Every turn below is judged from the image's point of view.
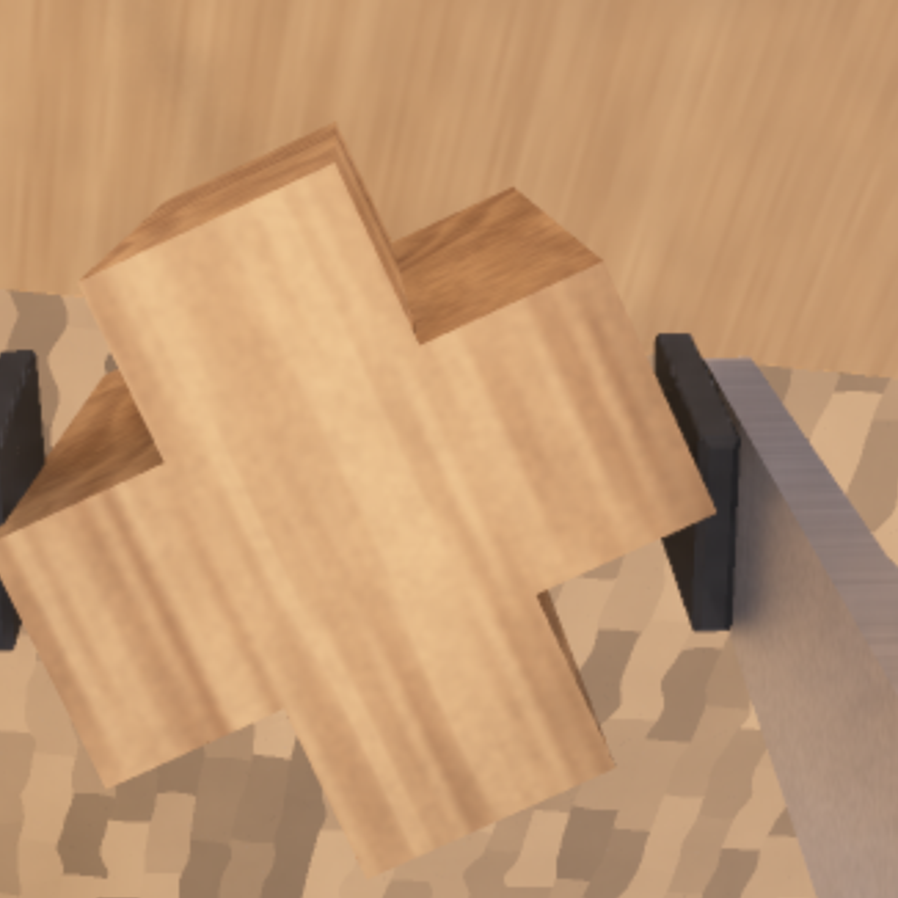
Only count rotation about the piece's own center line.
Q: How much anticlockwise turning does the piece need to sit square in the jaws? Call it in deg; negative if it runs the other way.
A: -23.4
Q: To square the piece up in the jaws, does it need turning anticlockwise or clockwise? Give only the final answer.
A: clockwise
